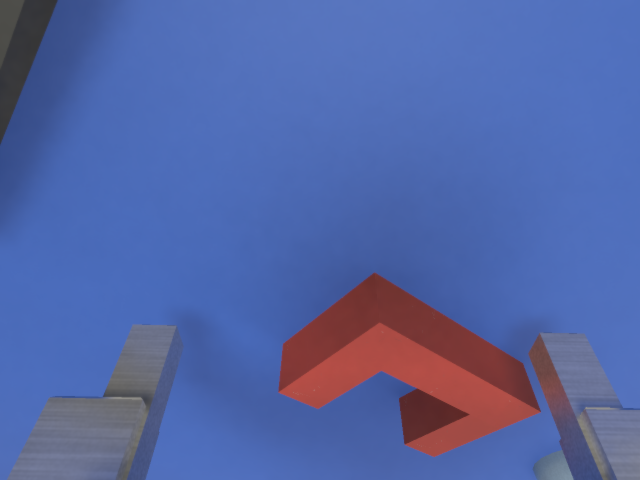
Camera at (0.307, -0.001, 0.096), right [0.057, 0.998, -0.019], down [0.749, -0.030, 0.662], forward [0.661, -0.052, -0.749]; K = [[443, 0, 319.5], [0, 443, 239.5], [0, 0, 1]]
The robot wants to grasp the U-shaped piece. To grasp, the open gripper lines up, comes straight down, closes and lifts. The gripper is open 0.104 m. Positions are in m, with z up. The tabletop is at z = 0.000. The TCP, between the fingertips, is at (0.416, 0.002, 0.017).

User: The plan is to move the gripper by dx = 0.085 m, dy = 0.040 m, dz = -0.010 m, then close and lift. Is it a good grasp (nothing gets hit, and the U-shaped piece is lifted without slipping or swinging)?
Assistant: No.
